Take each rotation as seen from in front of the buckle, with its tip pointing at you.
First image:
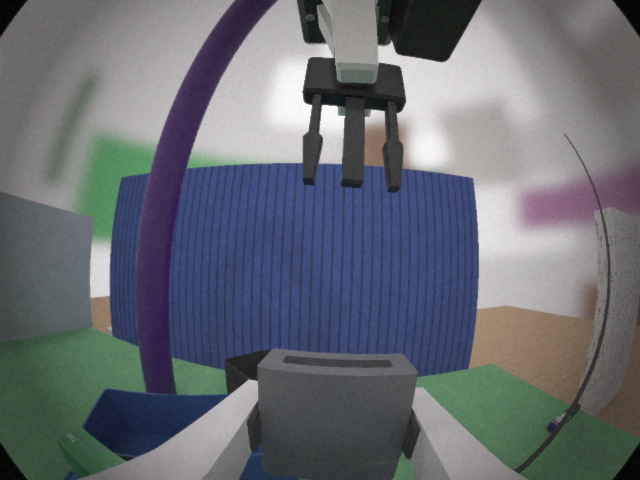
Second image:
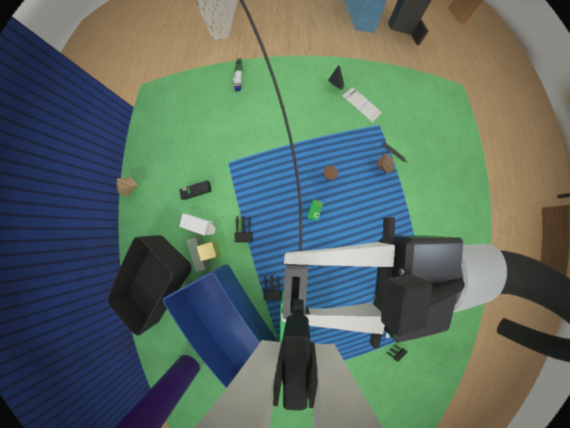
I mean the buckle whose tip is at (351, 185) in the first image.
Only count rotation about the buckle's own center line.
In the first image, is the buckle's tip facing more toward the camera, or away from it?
Toward
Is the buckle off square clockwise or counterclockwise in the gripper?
Clockwise
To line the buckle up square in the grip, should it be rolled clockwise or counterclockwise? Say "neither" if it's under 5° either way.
neither
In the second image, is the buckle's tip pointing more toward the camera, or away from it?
Away
